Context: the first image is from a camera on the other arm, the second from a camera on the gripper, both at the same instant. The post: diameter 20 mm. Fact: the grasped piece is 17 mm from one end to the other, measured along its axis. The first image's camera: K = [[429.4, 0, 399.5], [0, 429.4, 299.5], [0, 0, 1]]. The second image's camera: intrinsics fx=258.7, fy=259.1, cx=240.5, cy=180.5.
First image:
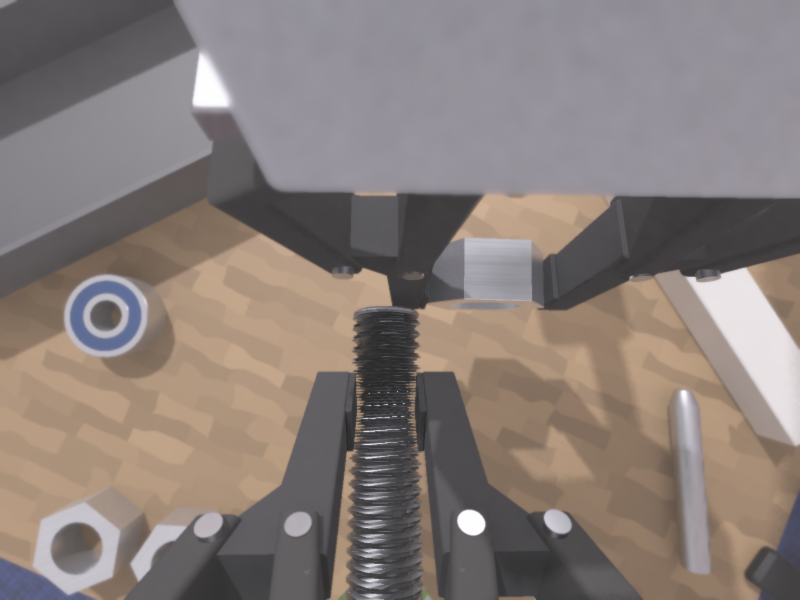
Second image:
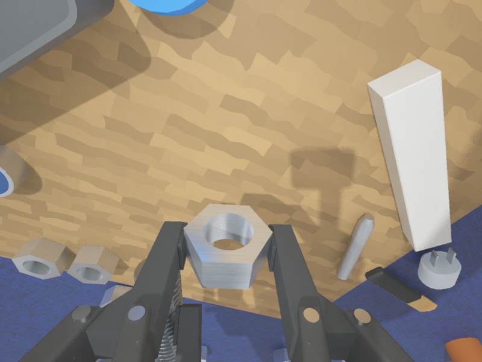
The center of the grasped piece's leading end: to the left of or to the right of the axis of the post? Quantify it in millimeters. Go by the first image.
Right, 29.4 mm
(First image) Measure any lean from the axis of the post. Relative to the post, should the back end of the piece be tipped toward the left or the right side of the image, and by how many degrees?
Toward the left side, 2 degrees
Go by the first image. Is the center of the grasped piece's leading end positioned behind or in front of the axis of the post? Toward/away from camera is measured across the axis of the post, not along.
Behind
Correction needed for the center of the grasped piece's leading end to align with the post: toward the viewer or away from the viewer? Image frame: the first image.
Toward
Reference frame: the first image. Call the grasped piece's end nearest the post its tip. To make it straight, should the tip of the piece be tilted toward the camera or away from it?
The tip should be tilted 7° toward the camera.
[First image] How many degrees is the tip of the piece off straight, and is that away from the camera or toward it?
7°, away from the camera
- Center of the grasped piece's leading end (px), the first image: (484, 306)
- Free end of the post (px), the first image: (386, 312)
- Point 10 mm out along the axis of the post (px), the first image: (386, 280)
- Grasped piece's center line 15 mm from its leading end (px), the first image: (484, 258)
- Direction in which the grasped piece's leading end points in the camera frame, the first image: [-0.03, 0.99, -0.12]
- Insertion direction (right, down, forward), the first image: [0.00, 0.97, -0.24]
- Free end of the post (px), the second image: (157, 268)
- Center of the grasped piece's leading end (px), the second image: (226, 256)
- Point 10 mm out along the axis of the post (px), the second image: (154, 251)
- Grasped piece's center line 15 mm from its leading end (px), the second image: (228, 233)
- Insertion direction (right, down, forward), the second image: [-0.05, 0.88, 0.47]
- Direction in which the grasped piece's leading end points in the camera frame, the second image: [-0.08, 0.81, 0.58]
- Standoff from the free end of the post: 3.3 mm
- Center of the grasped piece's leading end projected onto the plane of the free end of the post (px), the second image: (226, 261)
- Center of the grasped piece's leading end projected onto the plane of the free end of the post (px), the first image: (485, 316)
